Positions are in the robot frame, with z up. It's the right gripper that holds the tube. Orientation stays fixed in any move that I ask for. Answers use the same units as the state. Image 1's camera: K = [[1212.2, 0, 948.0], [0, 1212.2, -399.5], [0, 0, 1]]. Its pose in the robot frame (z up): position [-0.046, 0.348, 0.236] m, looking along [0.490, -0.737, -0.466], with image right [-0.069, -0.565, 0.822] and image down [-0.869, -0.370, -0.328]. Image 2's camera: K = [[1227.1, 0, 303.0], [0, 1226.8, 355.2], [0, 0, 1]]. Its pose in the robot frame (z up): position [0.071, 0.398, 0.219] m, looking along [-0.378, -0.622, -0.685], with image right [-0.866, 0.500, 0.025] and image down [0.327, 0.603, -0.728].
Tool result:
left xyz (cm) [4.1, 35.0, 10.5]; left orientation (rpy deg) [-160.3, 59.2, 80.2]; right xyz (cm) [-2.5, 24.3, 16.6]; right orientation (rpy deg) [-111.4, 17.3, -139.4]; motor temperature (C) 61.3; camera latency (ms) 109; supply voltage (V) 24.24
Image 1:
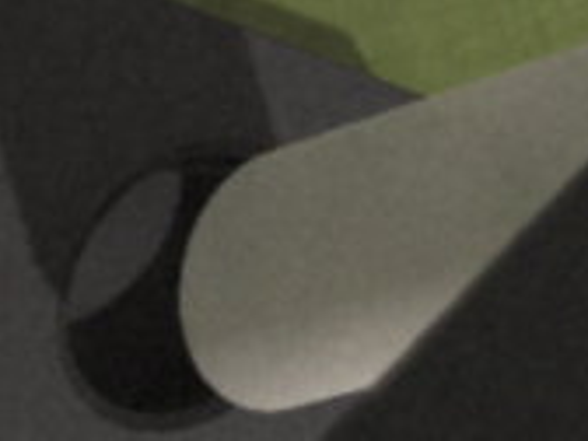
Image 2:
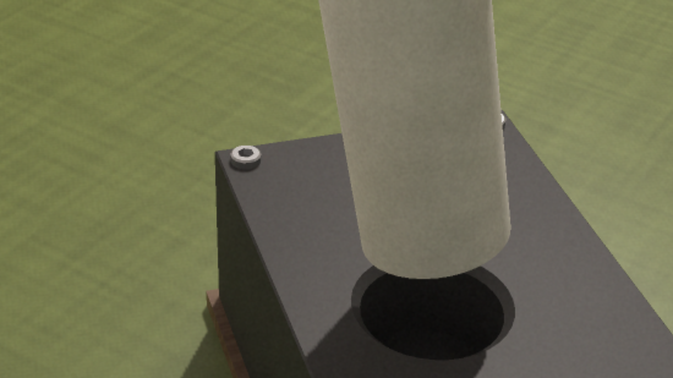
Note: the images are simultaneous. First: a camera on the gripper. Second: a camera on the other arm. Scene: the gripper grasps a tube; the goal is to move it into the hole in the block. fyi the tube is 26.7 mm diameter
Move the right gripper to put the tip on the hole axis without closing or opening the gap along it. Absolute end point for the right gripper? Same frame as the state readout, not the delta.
[-2.5, 24.5, 16.6]

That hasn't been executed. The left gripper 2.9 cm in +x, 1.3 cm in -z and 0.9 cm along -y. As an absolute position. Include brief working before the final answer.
Now at [4.1, 35.0, 10.5]
Move by [2.9, -0.9, -1.3]
x: 4.1 + 2.9 = 7.0
y: 35.0 - 0.9 = 34.1
z: 10.5 - 1.3 = 9.2
Answer: [7.0, 34.1, 9.2]
